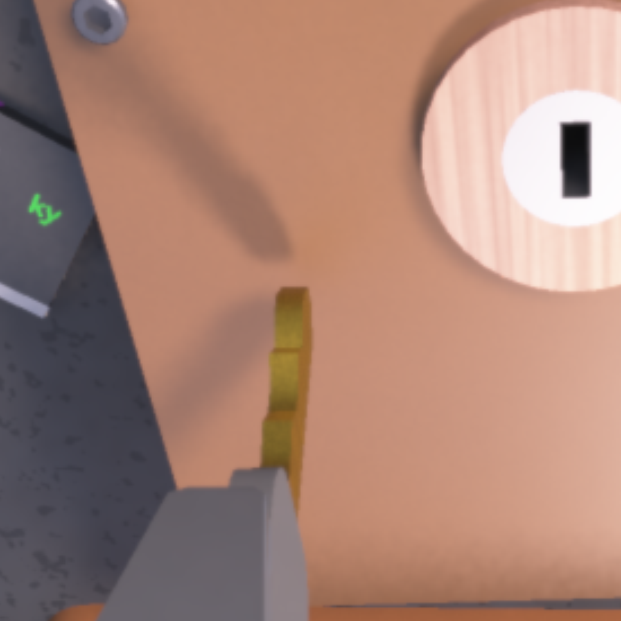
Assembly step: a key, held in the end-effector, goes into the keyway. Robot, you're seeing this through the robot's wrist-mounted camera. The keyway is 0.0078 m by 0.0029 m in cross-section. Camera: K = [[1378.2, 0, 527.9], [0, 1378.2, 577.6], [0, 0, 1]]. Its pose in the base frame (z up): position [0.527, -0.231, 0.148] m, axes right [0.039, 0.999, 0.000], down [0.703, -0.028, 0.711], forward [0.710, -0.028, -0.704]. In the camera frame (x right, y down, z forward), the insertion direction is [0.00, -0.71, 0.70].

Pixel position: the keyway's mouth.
(575,160)

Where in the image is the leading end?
(296,295)

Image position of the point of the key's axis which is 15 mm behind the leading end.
(285,411)

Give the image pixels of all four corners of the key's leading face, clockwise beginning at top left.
(281,287), (308,286), (311,303), (284,303)

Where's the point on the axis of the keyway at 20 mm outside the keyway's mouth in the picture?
(581,281)

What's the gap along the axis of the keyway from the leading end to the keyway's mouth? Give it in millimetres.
1.6 mm

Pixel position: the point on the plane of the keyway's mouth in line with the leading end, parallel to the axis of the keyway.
(298,286)

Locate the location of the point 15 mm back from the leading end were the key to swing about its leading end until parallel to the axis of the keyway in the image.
(276,388)

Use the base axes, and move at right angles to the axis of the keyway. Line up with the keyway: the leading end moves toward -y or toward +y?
+y

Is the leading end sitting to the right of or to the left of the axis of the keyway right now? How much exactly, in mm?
25.2 mm left

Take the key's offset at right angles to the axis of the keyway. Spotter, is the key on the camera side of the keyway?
No

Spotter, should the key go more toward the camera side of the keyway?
Yes

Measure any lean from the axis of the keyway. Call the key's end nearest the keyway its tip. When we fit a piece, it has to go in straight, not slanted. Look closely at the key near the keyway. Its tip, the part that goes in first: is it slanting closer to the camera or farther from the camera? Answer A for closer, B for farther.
A

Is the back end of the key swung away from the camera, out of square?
Yes

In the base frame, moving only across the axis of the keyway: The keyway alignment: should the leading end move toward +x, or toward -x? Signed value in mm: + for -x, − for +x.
12.5

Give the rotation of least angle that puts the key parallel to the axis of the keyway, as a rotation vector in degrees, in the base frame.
[1, -11, 0]

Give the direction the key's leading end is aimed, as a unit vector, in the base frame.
[-0.19, -0.02, -0.98]

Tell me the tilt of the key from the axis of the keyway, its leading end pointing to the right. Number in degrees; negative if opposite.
-3

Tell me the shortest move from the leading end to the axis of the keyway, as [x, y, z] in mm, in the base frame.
[-12.5, 27.7, 0.0]
